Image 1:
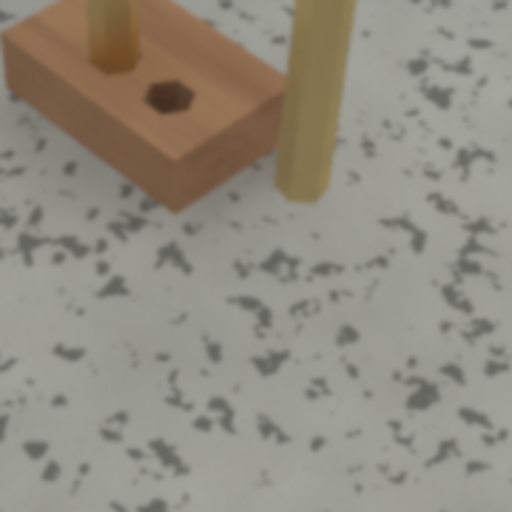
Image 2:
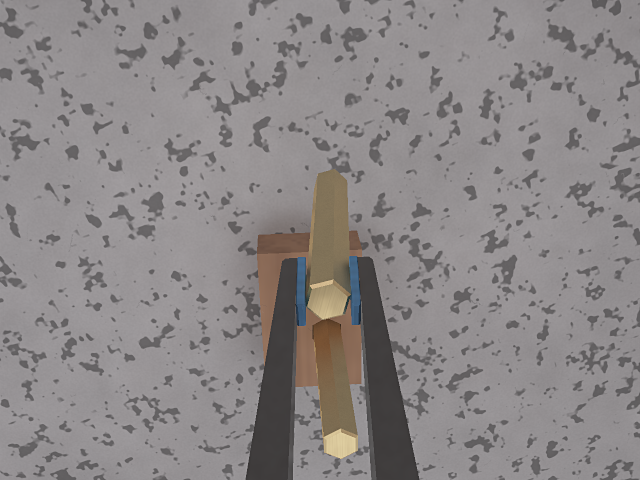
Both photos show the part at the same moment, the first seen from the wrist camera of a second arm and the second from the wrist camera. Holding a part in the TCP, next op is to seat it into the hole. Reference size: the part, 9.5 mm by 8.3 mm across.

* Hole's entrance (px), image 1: (169, 96)
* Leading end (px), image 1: (300, 189)
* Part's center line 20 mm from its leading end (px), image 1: (313, 95)
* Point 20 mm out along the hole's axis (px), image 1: (168, 9)
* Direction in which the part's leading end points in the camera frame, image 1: [-0.09, 0.71, 0.70]
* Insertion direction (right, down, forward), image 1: [-0.05, 0.65, 0.76]
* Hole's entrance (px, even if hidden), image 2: (325, 289)
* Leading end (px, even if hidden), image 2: (330, 183)
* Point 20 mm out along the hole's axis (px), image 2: (330, 325)
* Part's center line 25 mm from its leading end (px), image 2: (329, 221)
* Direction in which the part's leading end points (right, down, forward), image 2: [0.03, -0.44, 0.90]
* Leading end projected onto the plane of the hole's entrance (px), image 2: (329, 181)
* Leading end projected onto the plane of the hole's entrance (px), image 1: (300, 199)
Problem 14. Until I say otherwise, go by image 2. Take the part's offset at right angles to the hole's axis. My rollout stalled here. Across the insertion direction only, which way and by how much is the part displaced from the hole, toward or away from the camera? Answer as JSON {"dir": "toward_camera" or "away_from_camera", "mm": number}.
{"dir": "toward_camera", "mm": 34.1}
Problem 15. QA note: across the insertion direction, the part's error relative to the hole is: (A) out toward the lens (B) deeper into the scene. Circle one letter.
A
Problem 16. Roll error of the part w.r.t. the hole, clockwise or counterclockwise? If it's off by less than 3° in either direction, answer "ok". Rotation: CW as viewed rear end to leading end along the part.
Clockwise
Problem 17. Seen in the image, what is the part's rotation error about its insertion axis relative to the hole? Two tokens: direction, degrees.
clockwise 15
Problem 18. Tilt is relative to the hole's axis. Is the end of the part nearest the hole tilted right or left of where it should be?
right
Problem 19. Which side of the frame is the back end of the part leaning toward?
Left
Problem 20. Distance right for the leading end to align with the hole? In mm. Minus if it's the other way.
-6.4
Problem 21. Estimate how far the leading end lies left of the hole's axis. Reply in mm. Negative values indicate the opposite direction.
-6.4
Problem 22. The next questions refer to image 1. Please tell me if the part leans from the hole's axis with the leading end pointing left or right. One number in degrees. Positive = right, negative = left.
-2
